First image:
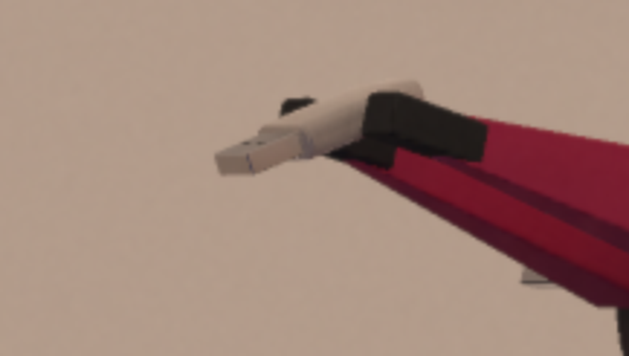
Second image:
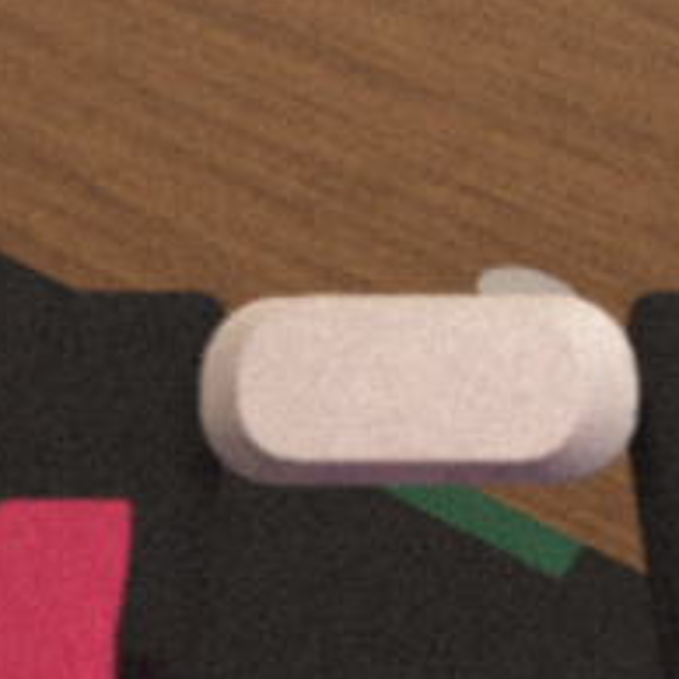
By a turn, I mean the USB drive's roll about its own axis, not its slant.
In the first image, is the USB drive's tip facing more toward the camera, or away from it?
toward
